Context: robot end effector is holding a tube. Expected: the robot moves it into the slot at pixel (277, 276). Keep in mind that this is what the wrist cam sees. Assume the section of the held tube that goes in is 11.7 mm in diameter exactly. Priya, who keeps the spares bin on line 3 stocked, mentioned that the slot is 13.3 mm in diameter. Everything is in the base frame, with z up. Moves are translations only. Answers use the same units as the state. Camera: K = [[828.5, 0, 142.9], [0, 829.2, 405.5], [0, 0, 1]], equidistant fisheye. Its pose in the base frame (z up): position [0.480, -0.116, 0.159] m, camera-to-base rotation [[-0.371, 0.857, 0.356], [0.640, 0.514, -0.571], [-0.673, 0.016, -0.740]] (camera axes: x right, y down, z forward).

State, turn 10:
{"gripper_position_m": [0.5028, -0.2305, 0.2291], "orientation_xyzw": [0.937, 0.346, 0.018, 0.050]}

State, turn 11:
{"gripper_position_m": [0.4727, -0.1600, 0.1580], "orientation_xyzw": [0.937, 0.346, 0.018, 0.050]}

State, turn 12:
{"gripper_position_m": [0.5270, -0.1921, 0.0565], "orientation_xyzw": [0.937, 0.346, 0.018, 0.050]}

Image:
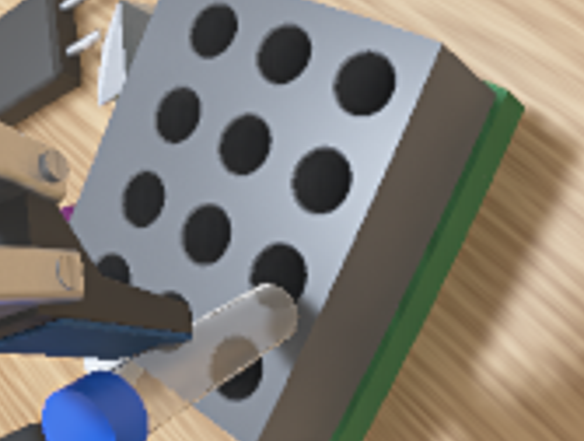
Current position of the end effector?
[0.5270, -0.1921, 0.0565]
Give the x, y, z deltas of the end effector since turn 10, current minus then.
[0.0242, 0.0384, -0.1726]
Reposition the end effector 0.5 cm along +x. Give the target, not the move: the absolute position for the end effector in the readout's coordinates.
[0.5320, -0.1921, 0.0565]
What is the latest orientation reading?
[0.937, 0.346, 0.018, 0.050]
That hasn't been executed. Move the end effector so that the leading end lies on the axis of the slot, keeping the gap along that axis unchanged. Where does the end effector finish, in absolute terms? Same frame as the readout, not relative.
[0.5213, -0.1970, 0.0565]
